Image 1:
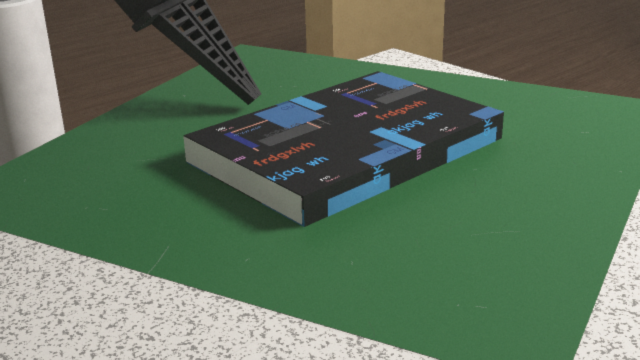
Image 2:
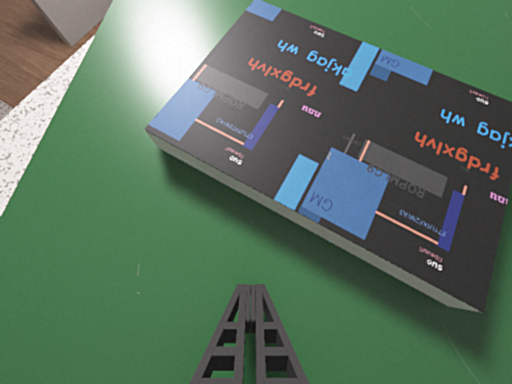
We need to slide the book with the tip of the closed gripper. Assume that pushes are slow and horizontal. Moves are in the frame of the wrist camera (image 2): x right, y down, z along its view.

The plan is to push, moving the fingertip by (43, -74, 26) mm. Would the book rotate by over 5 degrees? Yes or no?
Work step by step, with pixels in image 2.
The push goes from (251, 290) to (319, 156).
In image 2, it goes mostly up.
The center of mass is at (336, 128).
The push's line passes through the center of mass.
Pushing up, through the center of mass, slides it with almost no turn.
Answer: No

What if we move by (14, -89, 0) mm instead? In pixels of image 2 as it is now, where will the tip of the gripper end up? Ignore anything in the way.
(277, 120)

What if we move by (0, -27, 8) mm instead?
(251, 235)

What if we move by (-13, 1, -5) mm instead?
(223, 295)
